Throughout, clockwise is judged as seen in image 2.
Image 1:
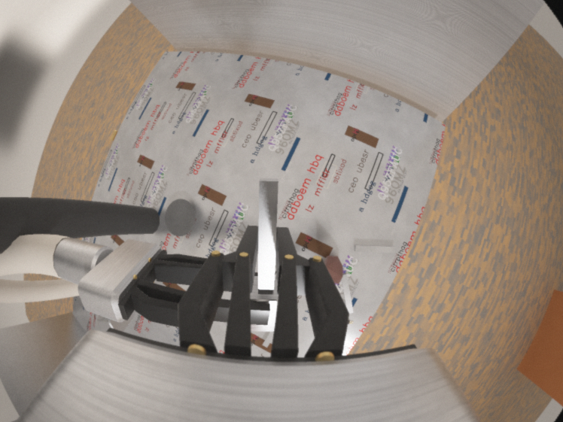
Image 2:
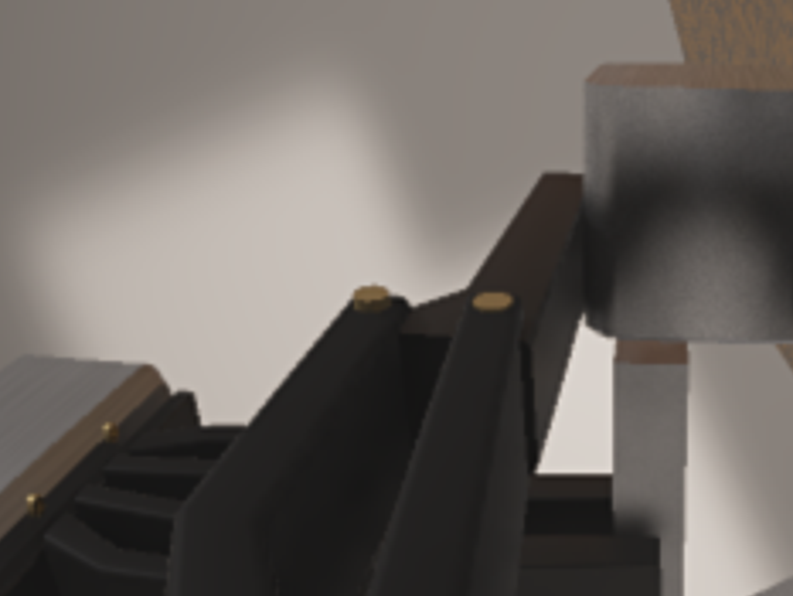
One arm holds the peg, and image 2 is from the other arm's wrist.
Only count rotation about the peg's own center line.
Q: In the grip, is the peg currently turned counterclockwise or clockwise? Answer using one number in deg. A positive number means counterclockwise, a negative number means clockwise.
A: 0
